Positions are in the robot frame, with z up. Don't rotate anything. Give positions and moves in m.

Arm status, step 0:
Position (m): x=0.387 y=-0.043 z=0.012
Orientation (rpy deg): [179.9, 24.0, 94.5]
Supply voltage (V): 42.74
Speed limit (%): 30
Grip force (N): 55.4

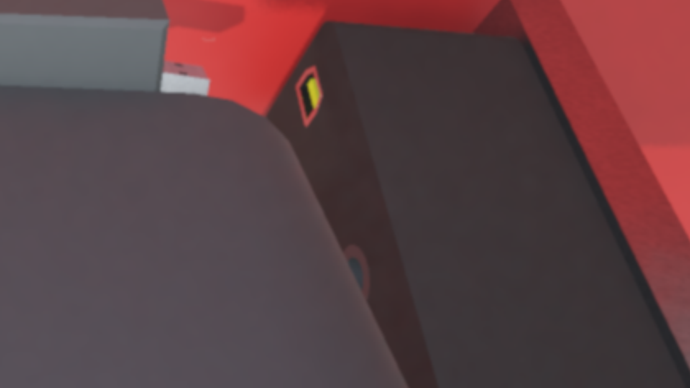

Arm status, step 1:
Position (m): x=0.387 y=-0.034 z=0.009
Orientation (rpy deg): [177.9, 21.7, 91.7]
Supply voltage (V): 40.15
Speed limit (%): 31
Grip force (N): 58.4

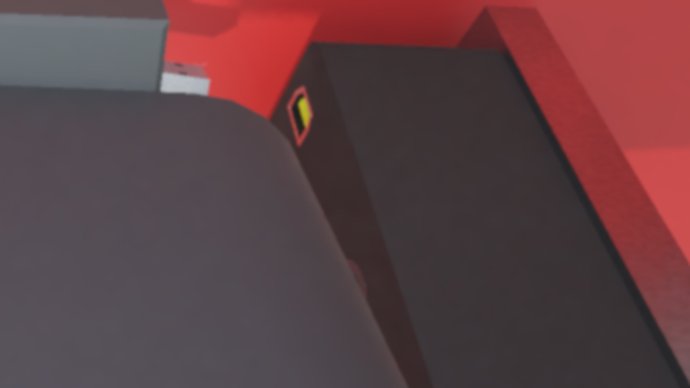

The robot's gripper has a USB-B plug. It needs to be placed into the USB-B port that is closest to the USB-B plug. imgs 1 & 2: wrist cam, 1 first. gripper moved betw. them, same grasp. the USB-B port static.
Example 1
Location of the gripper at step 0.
x=0.387 y=-0.043 z=0.012
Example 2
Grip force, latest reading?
58.4 N
